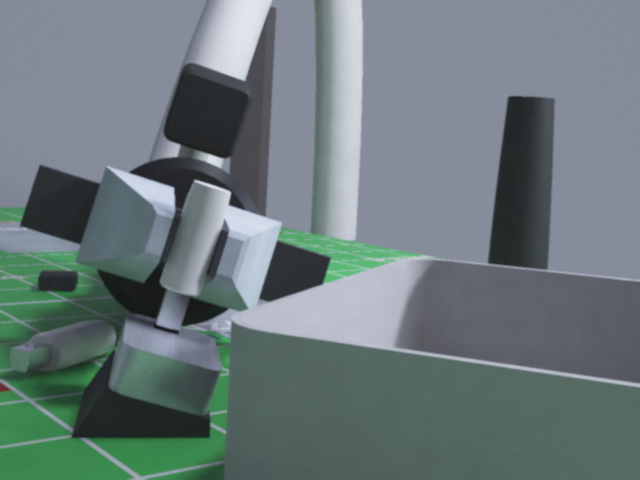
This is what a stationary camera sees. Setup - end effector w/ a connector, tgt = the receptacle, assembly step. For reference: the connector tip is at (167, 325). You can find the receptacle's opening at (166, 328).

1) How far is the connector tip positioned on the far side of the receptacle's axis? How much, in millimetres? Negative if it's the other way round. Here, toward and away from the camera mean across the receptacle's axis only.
-0.3
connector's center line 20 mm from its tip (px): (187, 264)
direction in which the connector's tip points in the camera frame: [-0.31, 0.95, 0.06]
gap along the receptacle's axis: 1.1 mm
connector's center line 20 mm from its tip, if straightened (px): (187, 264)
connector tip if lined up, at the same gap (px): (167, 325)
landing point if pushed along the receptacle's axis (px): (166, 329)
